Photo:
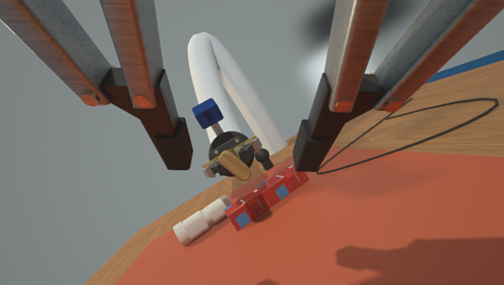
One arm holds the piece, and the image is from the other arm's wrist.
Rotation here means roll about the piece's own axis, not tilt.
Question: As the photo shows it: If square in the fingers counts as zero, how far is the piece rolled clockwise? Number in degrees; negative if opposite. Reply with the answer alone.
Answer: -21
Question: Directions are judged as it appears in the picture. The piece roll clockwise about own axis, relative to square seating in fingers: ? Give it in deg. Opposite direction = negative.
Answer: -21
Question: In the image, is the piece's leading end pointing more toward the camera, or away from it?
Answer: Toward
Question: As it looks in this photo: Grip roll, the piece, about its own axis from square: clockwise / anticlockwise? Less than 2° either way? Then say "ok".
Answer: Anticlockwise
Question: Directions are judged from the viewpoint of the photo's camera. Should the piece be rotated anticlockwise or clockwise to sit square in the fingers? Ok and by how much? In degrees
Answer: 21° clockwise
